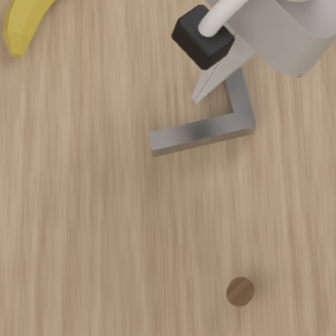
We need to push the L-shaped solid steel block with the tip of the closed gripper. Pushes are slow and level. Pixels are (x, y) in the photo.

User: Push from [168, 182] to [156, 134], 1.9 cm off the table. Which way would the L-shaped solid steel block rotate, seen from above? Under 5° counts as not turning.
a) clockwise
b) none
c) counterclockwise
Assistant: a
